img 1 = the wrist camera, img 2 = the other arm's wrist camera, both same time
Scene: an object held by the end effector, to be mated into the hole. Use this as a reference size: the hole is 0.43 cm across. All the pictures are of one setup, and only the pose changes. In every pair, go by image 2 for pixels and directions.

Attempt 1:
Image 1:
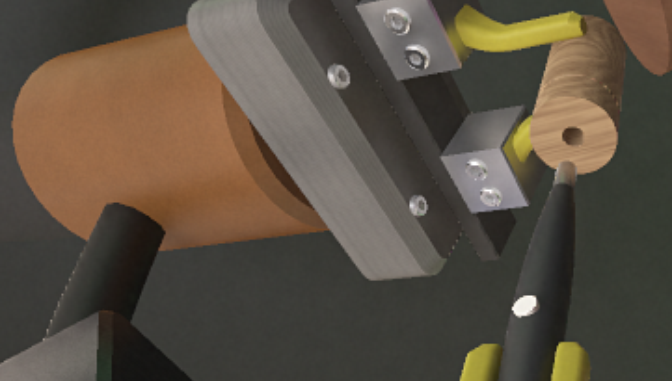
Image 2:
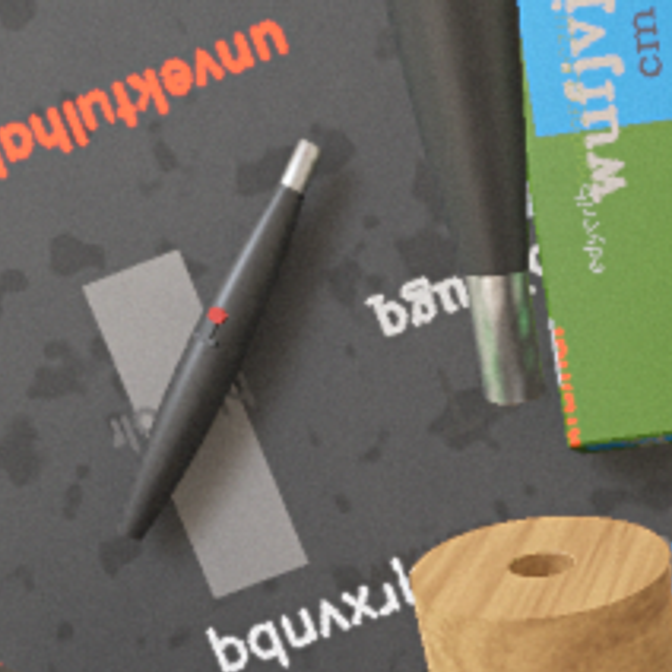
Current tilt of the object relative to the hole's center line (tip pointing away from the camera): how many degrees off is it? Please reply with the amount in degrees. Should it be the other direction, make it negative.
0.0

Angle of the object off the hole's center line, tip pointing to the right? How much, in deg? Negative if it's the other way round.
0.0

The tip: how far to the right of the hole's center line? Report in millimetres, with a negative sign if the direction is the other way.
0.0
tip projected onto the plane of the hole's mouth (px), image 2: (542, 563)

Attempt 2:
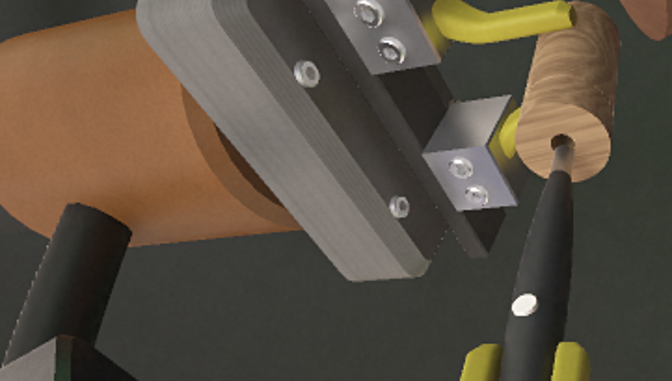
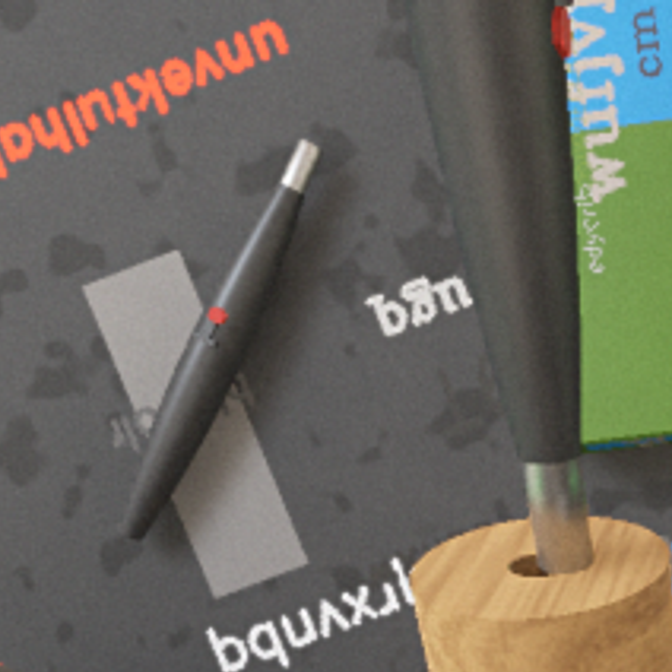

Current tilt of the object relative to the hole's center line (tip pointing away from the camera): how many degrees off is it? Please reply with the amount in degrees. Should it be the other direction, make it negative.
-0.1

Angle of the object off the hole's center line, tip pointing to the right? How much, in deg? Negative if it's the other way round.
0.0

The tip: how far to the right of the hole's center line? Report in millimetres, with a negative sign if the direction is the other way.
1.6
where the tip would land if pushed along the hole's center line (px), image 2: (566, 565)
